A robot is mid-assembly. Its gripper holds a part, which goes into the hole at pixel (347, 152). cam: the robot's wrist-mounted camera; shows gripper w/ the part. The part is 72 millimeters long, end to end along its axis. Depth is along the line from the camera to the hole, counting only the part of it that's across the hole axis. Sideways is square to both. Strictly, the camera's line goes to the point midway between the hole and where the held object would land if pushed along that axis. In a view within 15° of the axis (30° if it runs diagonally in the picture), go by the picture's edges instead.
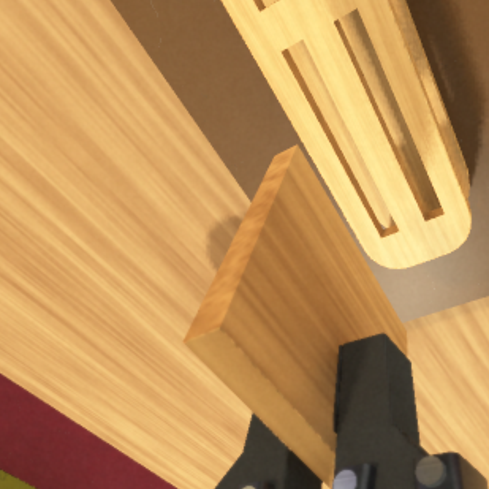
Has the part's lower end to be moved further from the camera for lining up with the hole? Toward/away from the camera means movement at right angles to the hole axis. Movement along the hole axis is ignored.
no
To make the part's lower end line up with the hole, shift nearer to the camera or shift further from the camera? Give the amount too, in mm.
9.3 mm nearer
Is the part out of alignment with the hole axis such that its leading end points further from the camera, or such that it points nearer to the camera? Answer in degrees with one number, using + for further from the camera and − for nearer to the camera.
3
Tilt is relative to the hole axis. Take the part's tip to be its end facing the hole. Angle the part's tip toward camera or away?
toward
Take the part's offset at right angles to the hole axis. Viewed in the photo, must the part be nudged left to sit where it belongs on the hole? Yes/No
Yes
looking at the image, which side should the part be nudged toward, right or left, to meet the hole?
left
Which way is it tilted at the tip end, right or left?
left
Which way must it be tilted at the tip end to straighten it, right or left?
right
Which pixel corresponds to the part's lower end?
(349, 255)
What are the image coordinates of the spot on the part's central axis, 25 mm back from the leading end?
(342, 306)
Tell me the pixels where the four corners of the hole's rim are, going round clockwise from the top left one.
(280, 51), (302, 39), (399, 231), (381, 238)
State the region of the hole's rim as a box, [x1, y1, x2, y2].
[280, 39, 399, 238]
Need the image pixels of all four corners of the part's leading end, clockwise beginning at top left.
(274, 155), (297, 144), (407, 331), (388, 338)
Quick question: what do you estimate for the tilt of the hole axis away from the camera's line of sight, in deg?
24
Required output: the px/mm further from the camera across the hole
3.0
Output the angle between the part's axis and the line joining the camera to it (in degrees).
31
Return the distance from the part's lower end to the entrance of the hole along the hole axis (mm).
42.3
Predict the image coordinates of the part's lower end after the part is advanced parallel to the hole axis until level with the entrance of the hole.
(368, 189)
